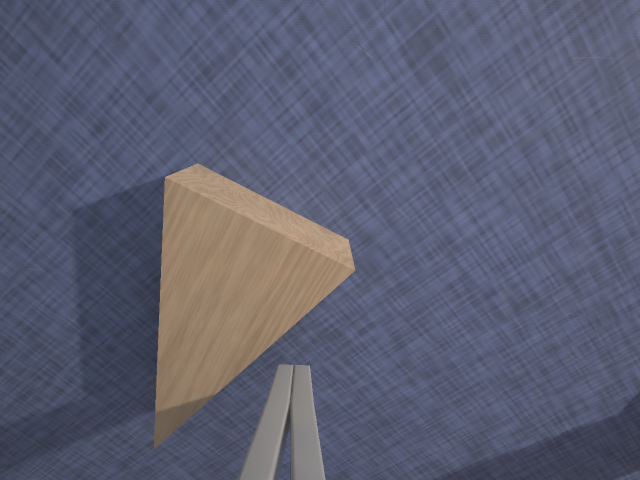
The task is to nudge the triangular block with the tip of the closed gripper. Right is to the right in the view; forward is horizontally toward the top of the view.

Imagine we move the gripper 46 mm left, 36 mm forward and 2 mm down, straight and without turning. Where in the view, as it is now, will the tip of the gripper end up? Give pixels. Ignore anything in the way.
[176, 303]

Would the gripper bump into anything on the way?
Yes
